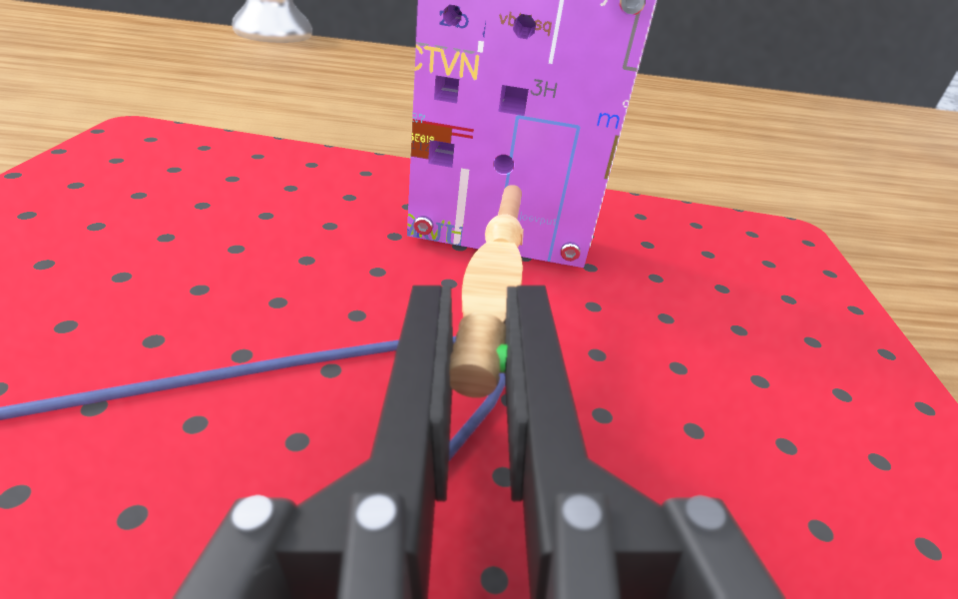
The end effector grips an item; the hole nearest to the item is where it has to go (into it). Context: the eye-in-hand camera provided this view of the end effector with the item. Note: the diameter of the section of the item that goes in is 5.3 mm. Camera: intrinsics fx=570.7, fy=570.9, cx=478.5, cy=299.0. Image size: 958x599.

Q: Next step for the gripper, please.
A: Swing the item's rear end 5° towards the camera, pivoting on its tip. Move the item 4.7 mm left and 2.6 mm towards the camera. Then guide it straight in.
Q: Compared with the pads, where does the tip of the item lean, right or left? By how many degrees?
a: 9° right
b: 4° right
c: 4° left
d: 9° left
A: a
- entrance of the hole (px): [503, 164]
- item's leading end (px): [512, 192]
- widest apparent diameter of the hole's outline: 20 px
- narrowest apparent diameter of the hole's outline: 19 px
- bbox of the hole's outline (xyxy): [493, 154, 513, 174]
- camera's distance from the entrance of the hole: 17.4 cm
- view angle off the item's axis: 31°
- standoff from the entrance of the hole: 11.5 mm
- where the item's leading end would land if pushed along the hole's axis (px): [516, 176]
